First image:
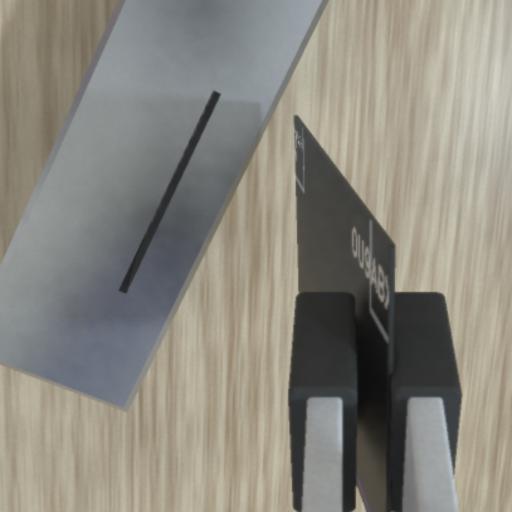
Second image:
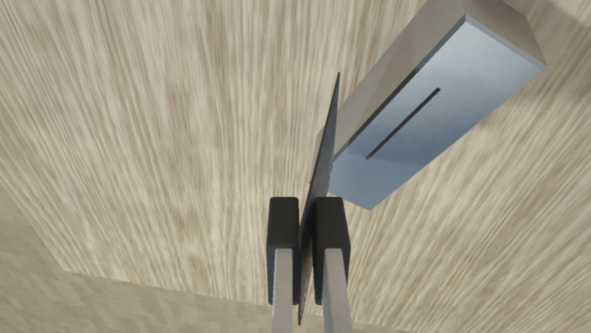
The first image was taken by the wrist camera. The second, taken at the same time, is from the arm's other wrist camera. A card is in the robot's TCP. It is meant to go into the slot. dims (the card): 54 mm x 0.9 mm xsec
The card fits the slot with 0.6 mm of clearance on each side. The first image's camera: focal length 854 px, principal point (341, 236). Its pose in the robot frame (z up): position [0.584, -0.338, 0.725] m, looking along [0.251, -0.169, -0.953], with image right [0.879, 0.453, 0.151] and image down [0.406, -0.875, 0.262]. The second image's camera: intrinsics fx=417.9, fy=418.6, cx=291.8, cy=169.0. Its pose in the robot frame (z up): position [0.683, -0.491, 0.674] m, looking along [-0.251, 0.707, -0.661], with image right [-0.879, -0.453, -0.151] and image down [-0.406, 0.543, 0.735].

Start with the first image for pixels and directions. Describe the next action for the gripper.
Tilt the card's tail end 3 degrees left and 5 degrees toward the top of the picture, pivoting on its leading end. Roll it 29 degrees clockwise, as seen from its tail end. Shift the card 31 mm left and 7 mm toward the top of the picture. Then slide it straight in.
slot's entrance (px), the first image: (168, 194)
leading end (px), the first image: (298, 225)
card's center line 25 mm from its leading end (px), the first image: (316, 264)
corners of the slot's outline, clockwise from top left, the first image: (212, 91), (220, 95), (126, 293), (118, 289)
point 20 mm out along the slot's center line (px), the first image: (164, 213)
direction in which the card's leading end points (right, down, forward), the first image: [-0.20, -0.34, 0.92]
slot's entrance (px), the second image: (399, 127)
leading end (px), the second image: (335, 123)
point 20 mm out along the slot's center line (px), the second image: (400, 156)
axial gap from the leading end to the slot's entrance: 10 mm
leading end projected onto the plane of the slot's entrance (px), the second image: (336, 110)
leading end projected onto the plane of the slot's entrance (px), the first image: (294, 216)
